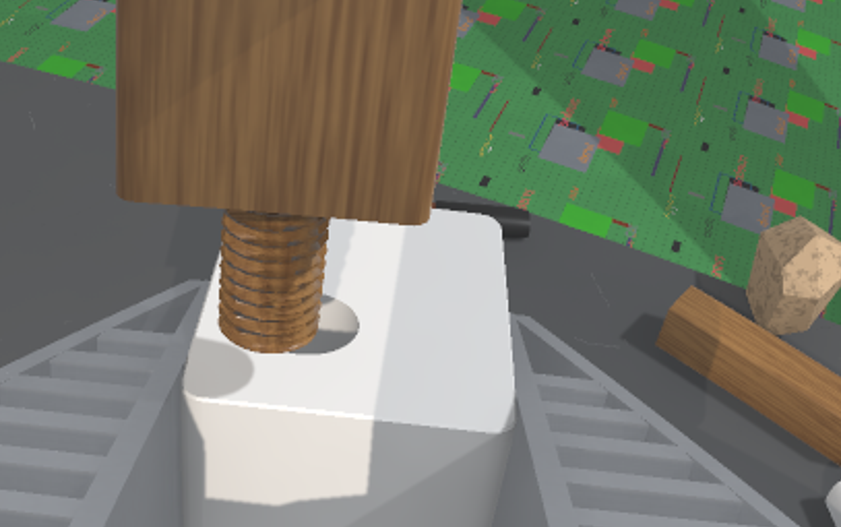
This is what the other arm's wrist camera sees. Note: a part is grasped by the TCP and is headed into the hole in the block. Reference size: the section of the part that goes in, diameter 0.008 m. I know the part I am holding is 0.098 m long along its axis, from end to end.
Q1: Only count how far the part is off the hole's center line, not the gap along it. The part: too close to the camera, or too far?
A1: Too close
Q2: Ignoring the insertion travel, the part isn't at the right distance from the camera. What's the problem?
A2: It's too close to the camera.
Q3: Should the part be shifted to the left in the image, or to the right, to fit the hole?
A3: It should be shifted to the right.
